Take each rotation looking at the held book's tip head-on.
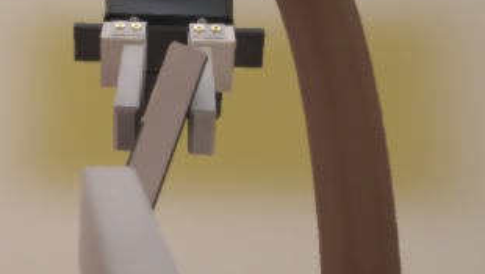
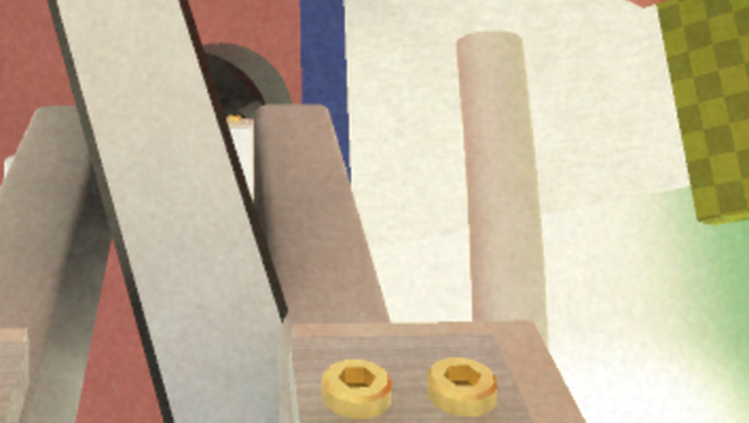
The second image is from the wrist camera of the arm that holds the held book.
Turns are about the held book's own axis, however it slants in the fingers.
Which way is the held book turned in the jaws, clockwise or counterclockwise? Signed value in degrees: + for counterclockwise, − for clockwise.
-18
